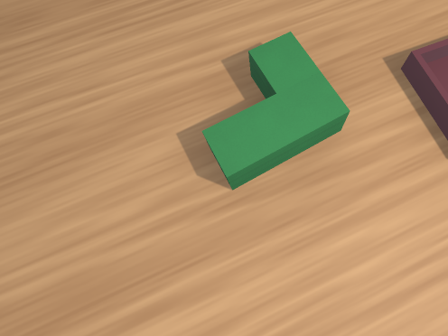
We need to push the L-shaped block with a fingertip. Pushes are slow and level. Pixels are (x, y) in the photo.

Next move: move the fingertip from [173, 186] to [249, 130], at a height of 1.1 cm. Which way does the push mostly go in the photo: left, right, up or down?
right

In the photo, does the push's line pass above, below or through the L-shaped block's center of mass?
Through it

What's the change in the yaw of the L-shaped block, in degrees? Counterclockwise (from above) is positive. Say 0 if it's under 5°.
0
